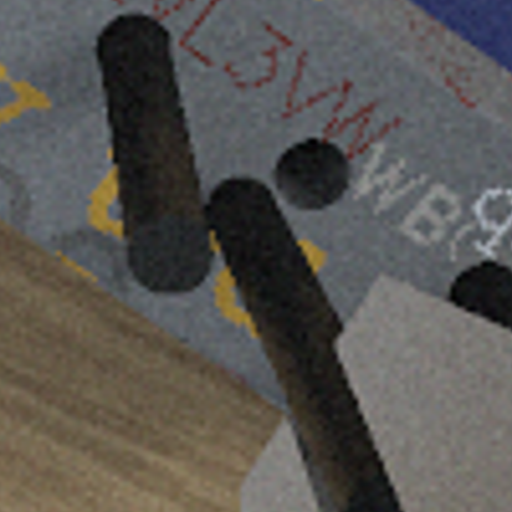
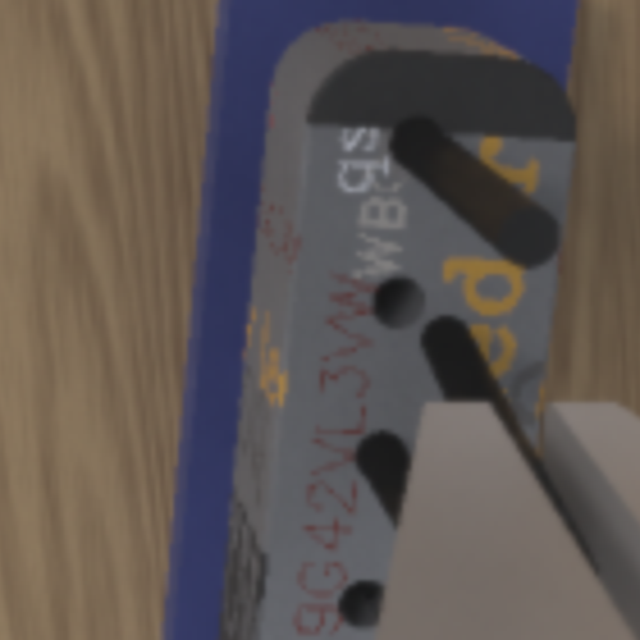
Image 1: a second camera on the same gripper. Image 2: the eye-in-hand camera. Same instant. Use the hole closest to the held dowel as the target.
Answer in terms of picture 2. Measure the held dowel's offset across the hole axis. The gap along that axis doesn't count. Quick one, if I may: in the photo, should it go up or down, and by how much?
Up, 3 mm
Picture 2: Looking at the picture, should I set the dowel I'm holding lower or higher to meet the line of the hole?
higher
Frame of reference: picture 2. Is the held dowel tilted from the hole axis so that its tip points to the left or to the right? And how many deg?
5° right
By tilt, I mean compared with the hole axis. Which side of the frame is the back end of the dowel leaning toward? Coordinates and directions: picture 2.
Left
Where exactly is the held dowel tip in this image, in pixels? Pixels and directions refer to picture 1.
(240, 209)
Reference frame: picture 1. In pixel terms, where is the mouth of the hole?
(312, 174)
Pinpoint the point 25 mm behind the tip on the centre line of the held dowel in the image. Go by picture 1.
(296, 323)
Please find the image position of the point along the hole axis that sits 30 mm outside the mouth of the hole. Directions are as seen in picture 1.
(370, 351)
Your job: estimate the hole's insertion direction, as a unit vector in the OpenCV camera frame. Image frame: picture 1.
[0.04, -0.34, 0.94]
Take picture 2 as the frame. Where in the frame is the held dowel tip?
(445, 339)
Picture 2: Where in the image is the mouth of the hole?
(398, 302)
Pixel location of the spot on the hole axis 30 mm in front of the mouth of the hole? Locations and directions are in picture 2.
(480, 401)
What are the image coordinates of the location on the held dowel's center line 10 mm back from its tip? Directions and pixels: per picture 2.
(461, 372)
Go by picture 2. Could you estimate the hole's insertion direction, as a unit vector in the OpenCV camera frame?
[-0.09, -0.25, 0.96]
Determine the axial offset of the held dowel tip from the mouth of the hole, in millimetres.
2
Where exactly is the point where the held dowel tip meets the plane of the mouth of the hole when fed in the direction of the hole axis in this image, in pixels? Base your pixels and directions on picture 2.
(441, 335)
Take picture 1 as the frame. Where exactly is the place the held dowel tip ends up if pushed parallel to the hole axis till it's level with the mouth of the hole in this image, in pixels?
(238, 201)
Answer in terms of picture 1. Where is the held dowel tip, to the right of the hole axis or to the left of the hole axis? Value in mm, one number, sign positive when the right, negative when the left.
-5
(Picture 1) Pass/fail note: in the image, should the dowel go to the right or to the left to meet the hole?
To the right
